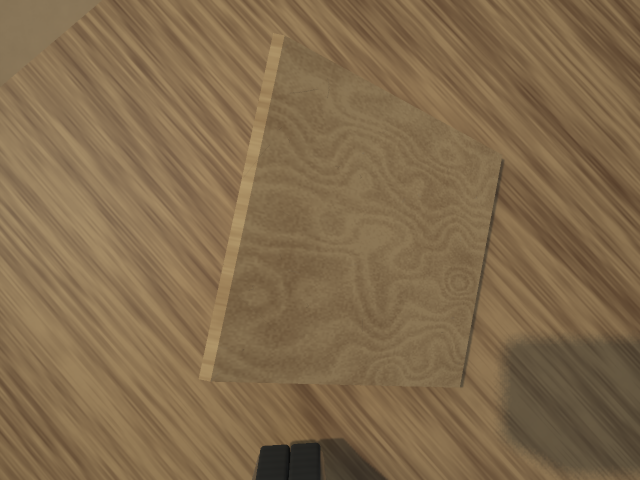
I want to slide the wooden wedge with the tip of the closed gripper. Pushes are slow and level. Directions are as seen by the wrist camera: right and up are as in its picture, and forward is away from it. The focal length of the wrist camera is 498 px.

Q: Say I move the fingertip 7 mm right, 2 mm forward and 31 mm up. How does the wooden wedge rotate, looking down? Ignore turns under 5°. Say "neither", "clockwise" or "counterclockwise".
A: neither

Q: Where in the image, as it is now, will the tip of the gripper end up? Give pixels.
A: (322, 338)
